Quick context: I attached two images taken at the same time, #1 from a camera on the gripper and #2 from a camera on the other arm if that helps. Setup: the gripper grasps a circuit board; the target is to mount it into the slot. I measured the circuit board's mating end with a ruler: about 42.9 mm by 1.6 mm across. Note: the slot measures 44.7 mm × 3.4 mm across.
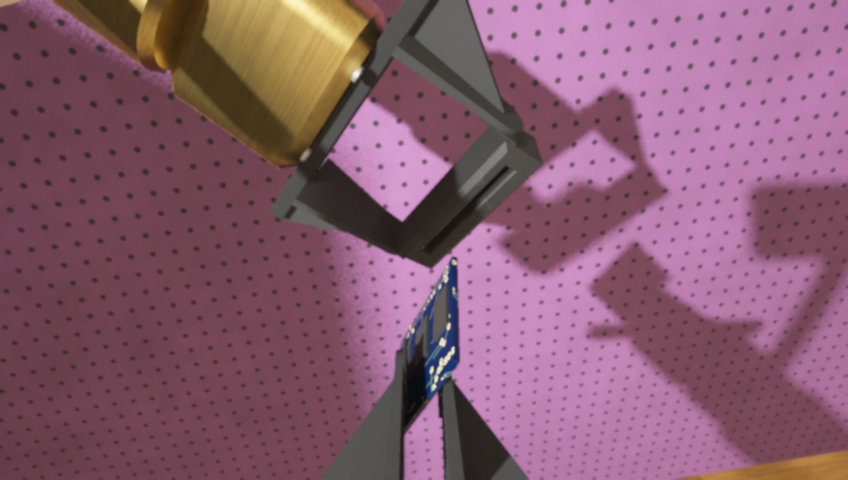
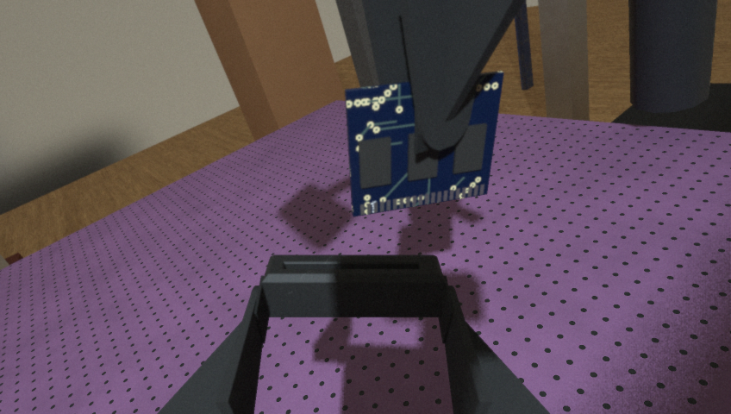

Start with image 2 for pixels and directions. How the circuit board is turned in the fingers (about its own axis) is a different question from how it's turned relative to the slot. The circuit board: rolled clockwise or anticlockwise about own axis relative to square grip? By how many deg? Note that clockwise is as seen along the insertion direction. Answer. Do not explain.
23° clockwise

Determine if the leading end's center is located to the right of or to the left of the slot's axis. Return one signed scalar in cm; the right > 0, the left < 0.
2.1

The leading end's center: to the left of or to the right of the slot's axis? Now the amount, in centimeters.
2.1 cm right

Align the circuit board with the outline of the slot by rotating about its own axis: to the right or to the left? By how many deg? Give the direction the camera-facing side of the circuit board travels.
13° left

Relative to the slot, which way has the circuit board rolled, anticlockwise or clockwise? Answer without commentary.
Anticlockwise

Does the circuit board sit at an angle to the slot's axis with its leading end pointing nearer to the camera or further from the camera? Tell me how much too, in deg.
7° further

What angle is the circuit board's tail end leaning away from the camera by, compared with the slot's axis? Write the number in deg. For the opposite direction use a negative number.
-7

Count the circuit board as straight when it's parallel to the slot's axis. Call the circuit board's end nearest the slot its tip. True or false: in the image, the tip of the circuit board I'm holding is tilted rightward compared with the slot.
True

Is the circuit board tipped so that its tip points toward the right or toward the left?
Its tip points toward the right.
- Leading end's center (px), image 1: [427, 302]
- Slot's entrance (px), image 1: [463, 214]
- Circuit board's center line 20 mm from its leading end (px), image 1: [425, 352]
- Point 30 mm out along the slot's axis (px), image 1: [473, 286]
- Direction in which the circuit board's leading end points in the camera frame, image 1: [0.06, -0.64, 0.77]
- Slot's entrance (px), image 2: [351, 265]
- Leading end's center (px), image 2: [421, 204]
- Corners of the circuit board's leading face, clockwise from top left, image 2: [352, 214], [483, 192], [486, 194], [354, 217]
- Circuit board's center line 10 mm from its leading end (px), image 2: [422, 175]
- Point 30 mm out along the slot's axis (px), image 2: [351, 180]
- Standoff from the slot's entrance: 2.3 cm
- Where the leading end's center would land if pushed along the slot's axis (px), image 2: [416, 266]
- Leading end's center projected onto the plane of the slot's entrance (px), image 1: [424, 250]

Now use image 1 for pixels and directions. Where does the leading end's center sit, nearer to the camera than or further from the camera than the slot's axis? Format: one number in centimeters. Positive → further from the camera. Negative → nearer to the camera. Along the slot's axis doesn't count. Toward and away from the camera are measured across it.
1.6

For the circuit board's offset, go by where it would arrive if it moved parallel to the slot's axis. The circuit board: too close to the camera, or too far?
Too far
